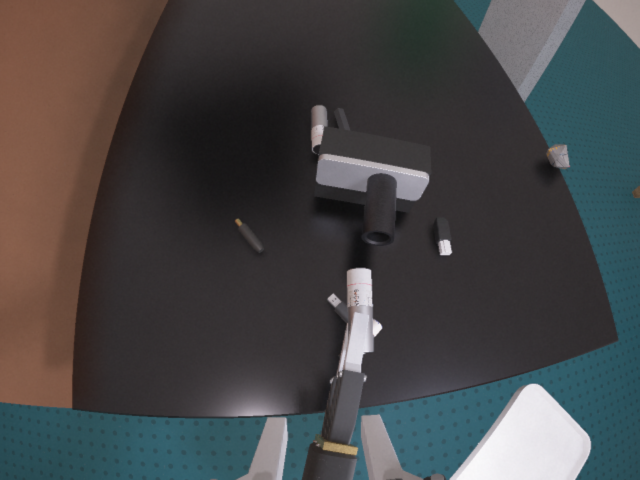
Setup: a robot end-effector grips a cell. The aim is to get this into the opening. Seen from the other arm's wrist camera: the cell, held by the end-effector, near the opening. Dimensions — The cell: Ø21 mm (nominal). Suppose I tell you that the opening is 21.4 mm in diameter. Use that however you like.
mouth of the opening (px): [377, 238]
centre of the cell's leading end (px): [358, 271]
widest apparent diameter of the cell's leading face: 24 px
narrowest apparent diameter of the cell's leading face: 6 px
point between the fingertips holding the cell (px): [357, 319]
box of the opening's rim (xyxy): [366, 233, 389, 243]
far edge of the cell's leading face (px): [358, 274]
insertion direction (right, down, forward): [0.15, -0.89, 0.44]
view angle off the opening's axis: 63 degrees
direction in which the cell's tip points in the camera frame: [0.00, -0.94, 0.35]
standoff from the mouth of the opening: 37 mm
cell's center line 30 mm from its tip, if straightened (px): [355, 304]
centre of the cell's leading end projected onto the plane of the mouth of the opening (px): [362, 234]

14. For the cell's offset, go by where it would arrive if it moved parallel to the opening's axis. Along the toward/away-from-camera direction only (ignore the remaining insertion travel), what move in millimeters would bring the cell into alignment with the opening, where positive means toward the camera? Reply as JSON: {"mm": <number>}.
{"mm": -6}

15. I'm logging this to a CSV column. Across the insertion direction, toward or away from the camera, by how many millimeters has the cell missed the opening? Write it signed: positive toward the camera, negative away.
6

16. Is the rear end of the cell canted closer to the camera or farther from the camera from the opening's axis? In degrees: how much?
farther, 6 degrees

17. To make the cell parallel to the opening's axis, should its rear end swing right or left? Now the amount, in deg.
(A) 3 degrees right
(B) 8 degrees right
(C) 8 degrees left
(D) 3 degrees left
C

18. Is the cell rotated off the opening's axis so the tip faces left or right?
left
